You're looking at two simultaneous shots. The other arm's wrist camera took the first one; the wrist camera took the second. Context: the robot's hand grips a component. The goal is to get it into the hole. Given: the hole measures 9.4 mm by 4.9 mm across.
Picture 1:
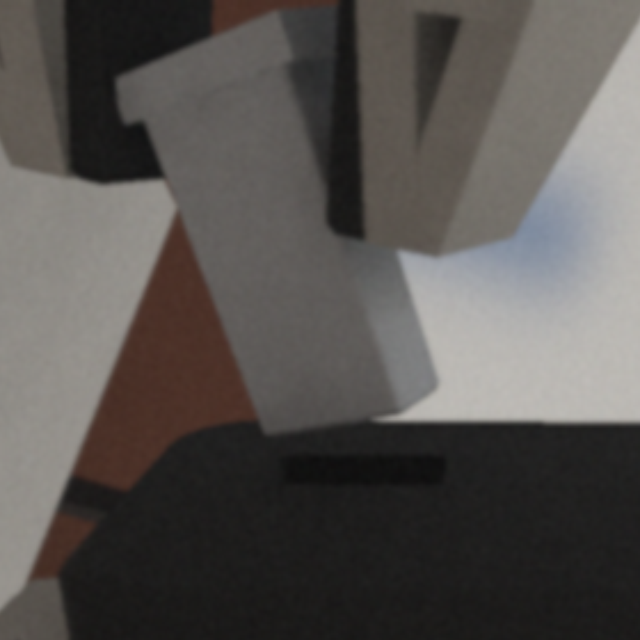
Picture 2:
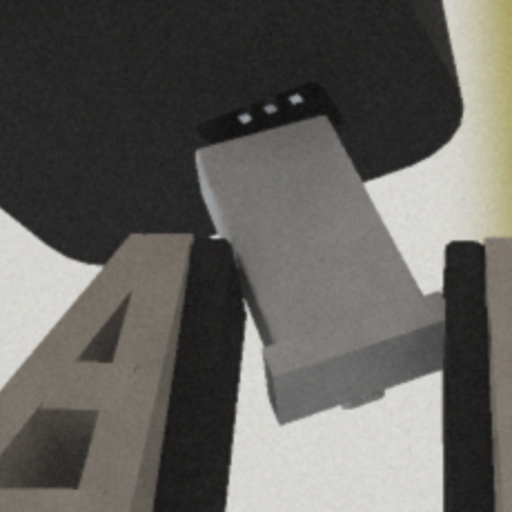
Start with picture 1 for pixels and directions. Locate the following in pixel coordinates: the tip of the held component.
[353, 413]
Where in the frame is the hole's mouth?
[359, 469]
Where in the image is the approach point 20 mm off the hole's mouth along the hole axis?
[337, 73]
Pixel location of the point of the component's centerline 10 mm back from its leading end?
[286, 224]
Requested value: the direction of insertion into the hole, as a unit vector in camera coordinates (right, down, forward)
[0.00, 0.92, 0.40]
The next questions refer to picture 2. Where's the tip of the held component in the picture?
[263, 153]
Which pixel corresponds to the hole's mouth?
[271, 124]
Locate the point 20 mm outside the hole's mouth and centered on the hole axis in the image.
[284, 381]
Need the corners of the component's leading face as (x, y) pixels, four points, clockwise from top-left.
[193, 147], [325, 111], [328, 159], [201, 195]
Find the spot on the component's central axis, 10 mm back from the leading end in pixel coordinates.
[314, 262]
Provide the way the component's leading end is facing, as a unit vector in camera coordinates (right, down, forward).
[-0.38, -0.68, 0.62]
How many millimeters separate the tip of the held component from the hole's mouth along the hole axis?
3.6 mm
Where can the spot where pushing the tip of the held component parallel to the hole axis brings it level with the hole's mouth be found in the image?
[261, 113]
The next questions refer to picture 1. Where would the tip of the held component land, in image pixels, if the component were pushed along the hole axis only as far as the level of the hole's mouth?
[356, 477]
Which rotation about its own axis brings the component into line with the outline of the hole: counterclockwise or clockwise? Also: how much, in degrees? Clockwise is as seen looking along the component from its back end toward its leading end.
25 deg counterclockwise
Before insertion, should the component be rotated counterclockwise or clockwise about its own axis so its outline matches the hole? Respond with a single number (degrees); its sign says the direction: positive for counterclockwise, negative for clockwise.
25
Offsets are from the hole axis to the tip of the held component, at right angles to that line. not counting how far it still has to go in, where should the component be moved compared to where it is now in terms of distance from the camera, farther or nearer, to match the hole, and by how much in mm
farther, 1.3 mm
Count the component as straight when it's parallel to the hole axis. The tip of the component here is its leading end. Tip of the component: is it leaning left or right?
Right.
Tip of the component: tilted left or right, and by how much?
Right by 16°
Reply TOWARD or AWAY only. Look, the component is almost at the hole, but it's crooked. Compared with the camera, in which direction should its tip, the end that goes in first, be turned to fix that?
AWAY
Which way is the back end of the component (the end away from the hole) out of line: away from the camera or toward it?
Away from the camera
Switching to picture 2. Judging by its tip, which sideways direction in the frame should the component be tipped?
Right
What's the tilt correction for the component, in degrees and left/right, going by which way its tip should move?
16° right
